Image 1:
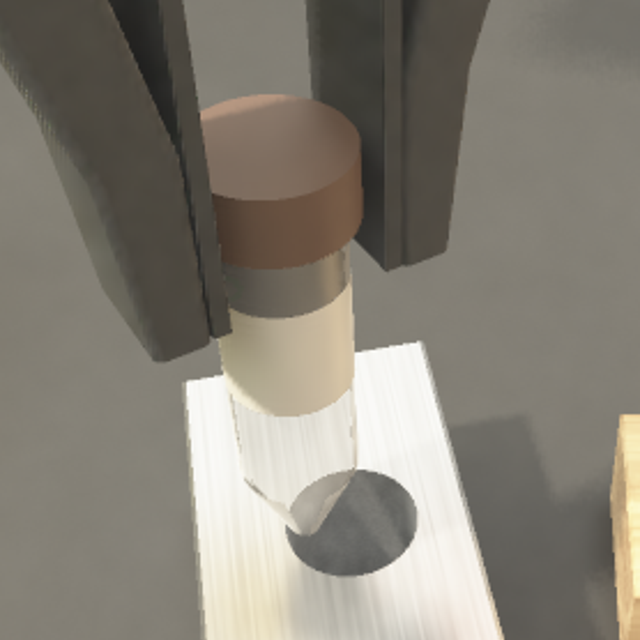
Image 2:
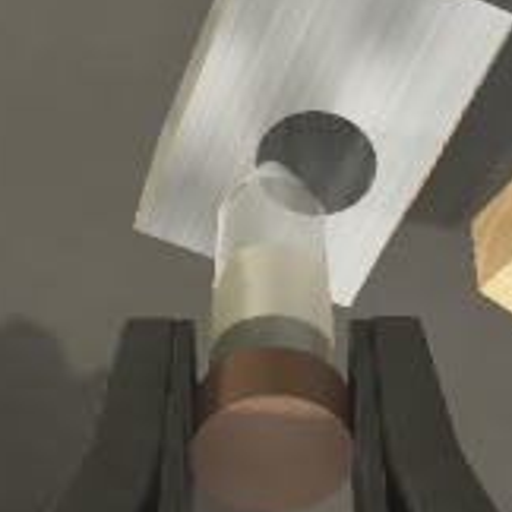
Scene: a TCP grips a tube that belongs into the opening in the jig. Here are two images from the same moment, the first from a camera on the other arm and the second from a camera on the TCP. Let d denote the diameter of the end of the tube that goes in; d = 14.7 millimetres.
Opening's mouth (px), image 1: (351, 521)
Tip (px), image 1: (305, 524)
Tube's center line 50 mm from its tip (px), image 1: (273, 209)
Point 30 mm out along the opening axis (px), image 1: (325, 366)
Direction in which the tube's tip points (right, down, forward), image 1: [-0.02, 0.66, 0.75]
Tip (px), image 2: (271, 171)
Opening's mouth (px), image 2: (315, 165)
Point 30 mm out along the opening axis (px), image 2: (305, 288)
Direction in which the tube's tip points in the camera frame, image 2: [-0.01, -0.61, 0.79]
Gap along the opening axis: 3.4 mm
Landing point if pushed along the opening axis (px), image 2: (273, 159)
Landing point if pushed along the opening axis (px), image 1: (309, 539)

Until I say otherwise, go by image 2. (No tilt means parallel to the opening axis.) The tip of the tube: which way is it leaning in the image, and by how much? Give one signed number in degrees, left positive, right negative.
4°

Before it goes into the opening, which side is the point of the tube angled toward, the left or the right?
It's angled toward the left.
